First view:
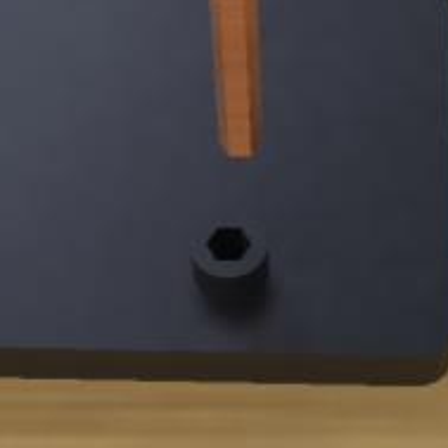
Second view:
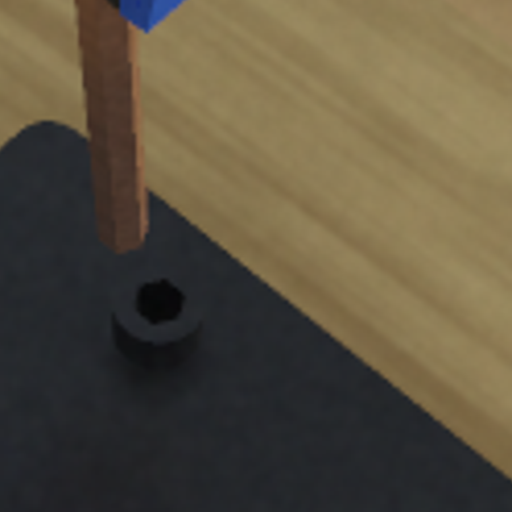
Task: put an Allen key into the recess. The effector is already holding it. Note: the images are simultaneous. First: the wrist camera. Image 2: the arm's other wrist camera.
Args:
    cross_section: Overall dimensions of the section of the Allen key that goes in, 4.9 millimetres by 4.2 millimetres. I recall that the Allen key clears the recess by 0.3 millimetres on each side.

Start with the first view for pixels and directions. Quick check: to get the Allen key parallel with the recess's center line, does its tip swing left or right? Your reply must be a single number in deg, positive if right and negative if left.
1
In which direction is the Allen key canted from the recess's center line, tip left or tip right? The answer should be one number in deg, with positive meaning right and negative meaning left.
-1
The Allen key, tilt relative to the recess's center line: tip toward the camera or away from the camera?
toward
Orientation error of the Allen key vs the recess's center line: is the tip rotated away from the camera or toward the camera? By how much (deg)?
toward, 4°
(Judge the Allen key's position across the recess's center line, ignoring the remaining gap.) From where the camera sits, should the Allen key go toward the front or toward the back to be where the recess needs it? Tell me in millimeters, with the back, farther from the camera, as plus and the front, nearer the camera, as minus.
-3 mm
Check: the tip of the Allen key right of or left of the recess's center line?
right
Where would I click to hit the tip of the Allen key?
(241, 143)
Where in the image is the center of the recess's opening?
(228, 244)
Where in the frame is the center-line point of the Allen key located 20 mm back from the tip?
(234, 17)
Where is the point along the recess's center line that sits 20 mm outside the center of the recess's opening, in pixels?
(220, 145)
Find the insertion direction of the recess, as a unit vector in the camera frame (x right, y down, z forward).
[0.03, 0.46, 0.89]
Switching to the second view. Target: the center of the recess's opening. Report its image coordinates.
(159, 301)
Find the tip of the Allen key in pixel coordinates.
(123, 233)
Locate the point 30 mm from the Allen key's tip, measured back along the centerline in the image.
(109, 54)
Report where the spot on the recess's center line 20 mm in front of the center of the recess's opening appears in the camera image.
(166, 194)
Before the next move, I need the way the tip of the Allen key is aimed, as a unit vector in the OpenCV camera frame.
[0.12, 0.34, 0.93]
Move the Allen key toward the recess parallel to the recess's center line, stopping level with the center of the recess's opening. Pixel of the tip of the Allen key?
(120, 313)
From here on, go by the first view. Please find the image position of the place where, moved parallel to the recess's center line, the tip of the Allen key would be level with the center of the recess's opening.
(246, 218)
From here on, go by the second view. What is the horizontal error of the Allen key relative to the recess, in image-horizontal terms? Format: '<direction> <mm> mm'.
left 4 mm
